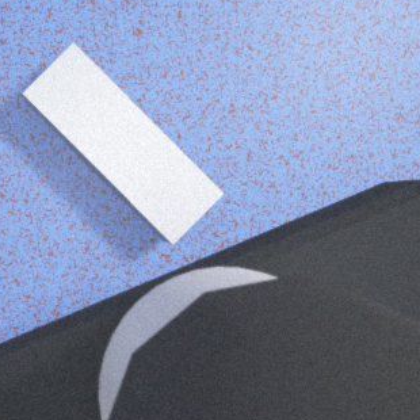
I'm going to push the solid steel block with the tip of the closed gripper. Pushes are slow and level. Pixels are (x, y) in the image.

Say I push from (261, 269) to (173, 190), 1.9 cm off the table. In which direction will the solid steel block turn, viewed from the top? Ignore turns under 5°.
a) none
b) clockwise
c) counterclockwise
a
